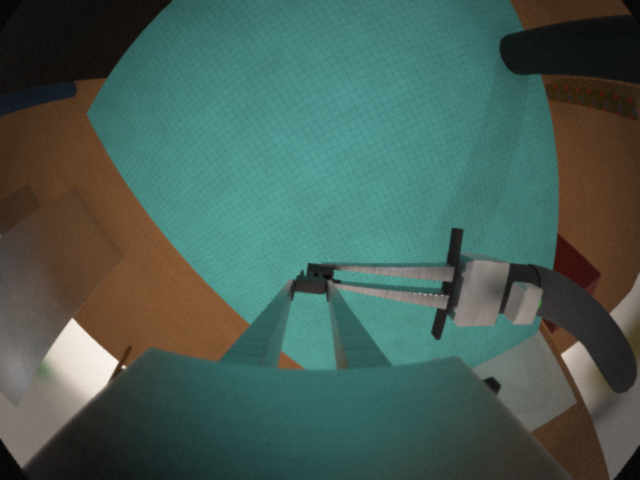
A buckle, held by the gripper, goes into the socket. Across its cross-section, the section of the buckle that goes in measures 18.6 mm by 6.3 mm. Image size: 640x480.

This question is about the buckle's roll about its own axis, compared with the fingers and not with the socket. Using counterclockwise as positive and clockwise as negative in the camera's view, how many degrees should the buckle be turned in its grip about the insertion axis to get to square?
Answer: +5°

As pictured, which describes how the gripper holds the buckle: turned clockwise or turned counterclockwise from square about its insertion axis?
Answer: It's held turned clockwise from square.

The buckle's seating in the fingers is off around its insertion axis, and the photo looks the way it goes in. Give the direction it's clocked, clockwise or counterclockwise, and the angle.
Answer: clockwise, 5°

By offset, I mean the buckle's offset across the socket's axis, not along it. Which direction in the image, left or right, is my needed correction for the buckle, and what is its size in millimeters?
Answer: Right, 7.6 mm

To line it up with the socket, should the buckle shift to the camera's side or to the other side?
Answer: the other side
